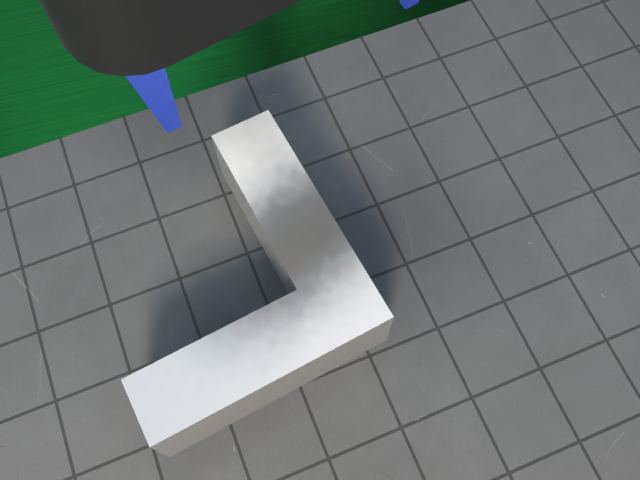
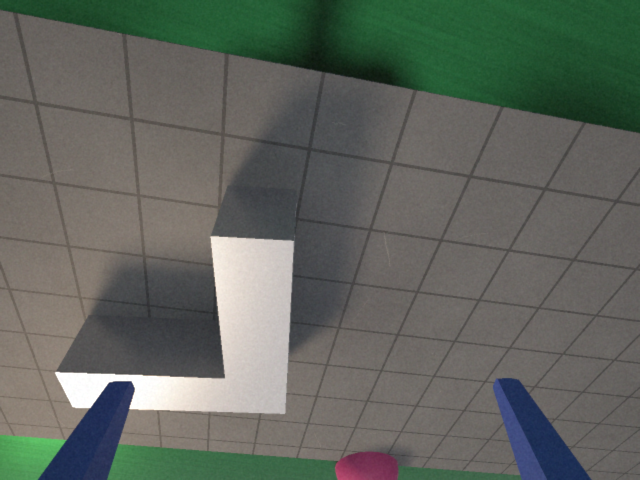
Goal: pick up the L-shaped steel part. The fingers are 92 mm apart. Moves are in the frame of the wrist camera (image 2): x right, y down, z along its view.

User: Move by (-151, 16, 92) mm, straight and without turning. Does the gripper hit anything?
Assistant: Yes
